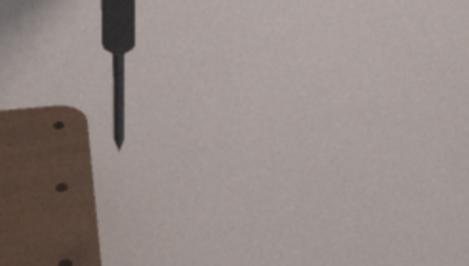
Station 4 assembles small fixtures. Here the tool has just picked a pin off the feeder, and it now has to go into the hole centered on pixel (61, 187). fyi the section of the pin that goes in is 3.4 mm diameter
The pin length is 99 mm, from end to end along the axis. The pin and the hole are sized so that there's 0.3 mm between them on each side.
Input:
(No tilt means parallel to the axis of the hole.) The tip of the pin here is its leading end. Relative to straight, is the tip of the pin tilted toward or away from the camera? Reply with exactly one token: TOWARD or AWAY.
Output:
AWAY
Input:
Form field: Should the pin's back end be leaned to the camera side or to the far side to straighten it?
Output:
The back end should be leaned 2° to the far side.
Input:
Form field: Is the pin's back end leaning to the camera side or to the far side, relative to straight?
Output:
The back end leans 2° to the camera side.
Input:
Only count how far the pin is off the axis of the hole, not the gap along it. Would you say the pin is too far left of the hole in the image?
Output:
No
